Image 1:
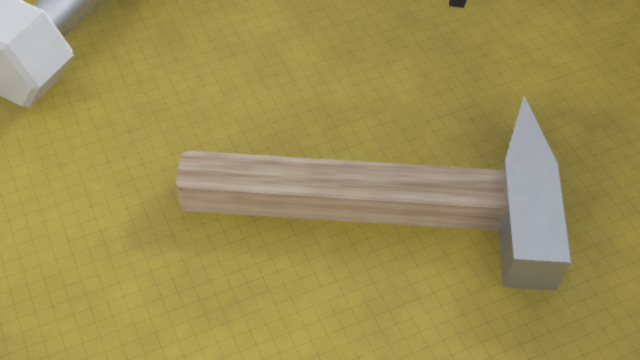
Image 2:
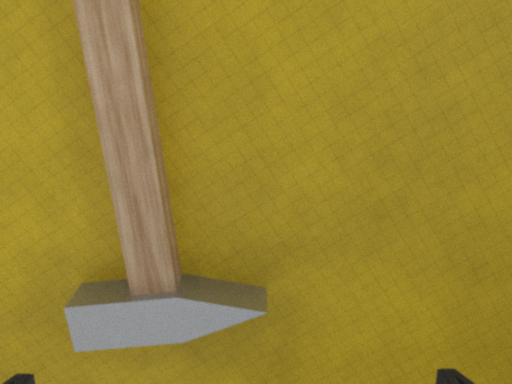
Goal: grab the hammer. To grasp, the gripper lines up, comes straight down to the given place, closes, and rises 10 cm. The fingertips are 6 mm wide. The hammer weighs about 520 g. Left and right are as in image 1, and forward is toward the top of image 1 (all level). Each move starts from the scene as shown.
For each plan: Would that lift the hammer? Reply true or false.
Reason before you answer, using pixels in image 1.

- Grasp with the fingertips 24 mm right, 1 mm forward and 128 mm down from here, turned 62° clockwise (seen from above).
Open fingertips: (382, 134) and (549, 91)
Their height above the table: 15 mm
Way in: clear.
Between the pads: nothing. They close 4 mm to the side of it.
Answer: false

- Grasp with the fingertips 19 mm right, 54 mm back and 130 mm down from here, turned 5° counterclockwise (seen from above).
Open fingertips: (473, 281) and (464, 120)
Their height above the table: 12 mm
Way in: clear.
The fingers overlap it by 8 mm from their tips.
Width at the pads: 23 mm
Once gripped, the pads press on it head-on.
Weight: about 520 g
Center of mass: (510, 202), 22 mm horizontally from the middle of where it's gripped
The pads can hold that.
Answer: true

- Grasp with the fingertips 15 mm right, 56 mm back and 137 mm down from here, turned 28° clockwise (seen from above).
Open fingertips: (406, 274) and (507, 146)
Their height above the table: 6 mm
Way in: a finger hits the hammer at (516, 121).
Answer: false

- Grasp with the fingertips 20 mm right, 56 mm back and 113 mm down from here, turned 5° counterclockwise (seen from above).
Open fingertips: (483, 267) and (471, 103)
Their height above the table: 30 mm
Way in: clear.
Between the pads: nothing. They close 9 mm short of it.
Answer: false

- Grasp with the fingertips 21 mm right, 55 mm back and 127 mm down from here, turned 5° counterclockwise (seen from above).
Open fingertips: (480, 280) and (469, 119)
Their height above the table: 15 mm
Way in: clear.
The fingers overlap it by 5 mm from their tips.
Width at the pads: 24 mm
Once gripped, the pads press on it head-on.
Weight: about 520 g
Center of mass: (510, 202), 19 mm horizontally from the middle of where it's gripped
The pads can hold that.
Answer: true

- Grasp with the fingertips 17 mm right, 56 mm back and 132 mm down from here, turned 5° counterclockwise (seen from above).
Open fingertips: (470, 287) and (461, 126)
Their height above the table: 10 mm
Way in: clear.
The fingers overlap it by 10 mm from their tips.
Width at the pads: 24 mm
Once gripped, the pads press on it head-on.
Weight: about 520 g
Center of mass: (510, 202), 23 mm horizontally from the middle of where it's gripped
The pads can hold that.
Answer: true
